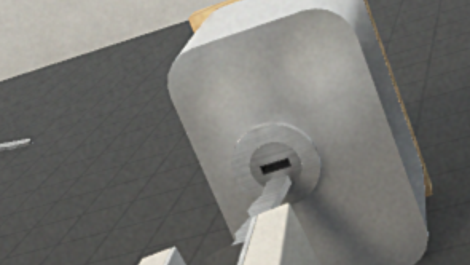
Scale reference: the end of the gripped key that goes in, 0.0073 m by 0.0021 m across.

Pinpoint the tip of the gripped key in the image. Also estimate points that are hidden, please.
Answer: (280, 177)
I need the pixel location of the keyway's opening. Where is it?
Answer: (275, 166)
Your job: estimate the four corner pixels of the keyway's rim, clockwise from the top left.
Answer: (259, 166), (288, 157), (291, 166), (263, 175)
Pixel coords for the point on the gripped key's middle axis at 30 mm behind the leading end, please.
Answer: (245, 240)
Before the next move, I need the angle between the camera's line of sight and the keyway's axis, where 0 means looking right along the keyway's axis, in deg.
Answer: 25 deg
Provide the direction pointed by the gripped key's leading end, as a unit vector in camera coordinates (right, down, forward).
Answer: [0.20, -0.42, 0.88]
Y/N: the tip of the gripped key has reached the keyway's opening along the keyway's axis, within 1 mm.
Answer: yes
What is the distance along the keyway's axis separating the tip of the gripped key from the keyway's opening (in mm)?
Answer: 0.3 mm
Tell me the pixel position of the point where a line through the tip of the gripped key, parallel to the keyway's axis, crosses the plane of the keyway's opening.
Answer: (280, 177)
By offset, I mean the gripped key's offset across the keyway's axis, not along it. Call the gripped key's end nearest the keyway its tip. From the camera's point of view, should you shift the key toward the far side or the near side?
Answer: The near side
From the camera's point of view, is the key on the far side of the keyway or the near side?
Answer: The far side
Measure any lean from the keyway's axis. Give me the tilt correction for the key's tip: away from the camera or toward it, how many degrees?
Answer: Away from the camera, 6°
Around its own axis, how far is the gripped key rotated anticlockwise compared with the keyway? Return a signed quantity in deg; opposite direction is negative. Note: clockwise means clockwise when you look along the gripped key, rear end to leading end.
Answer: +4
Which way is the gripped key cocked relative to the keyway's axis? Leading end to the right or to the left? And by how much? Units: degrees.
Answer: right, 7 deg
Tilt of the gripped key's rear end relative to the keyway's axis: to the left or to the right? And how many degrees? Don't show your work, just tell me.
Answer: left, 7 deg
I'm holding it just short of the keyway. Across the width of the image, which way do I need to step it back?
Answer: To the left.
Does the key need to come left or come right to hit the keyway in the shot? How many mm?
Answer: Left, 2.0 mm
